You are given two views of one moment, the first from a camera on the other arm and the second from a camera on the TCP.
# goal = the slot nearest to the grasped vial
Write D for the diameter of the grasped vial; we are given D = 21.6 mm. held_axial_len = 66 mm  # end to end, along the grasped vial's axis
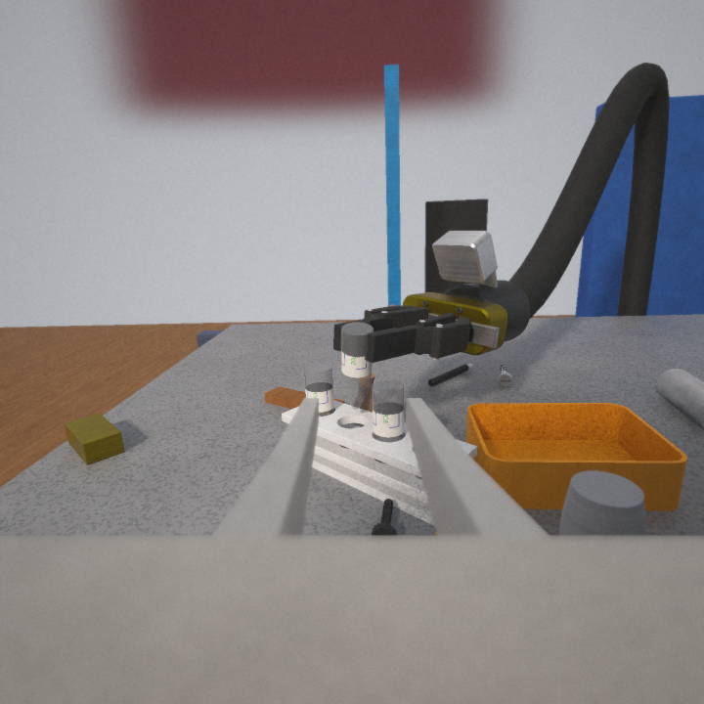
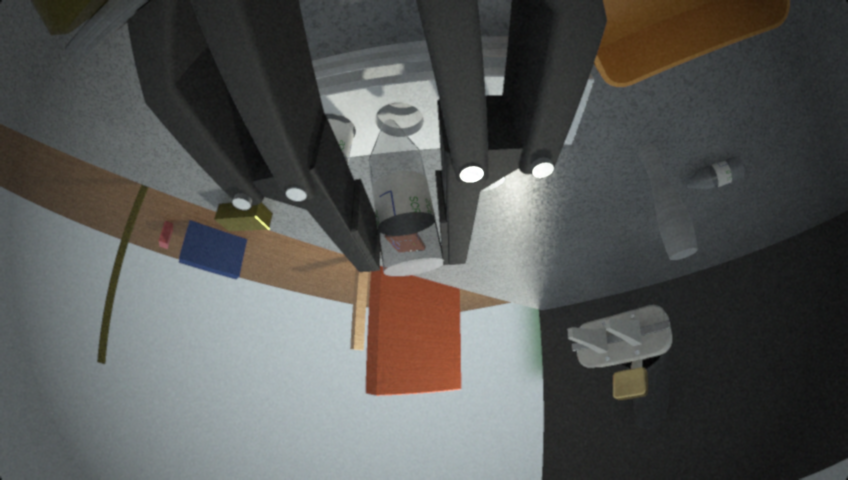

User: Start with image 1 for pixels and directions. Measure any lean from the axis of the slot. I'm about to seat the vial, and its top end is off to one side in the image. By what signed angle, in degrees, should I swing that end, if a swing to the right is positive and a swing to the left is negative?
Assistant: -3°
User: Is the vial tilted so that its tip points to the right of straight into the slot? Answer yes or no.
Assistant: no
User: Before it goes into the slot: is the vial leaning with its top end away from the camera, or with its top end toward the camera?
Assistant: toward
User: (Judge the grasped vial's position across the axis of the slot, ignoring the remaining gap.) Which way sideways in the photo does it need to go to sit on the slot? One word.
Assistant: left
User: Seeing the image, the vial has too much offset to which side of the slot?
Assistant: The right
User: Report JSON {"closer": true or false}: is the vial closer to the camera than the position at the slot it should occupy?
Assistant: {"closer": false}
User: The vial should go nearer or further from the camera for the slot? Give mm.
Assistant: Nearer, 7.0 mm.
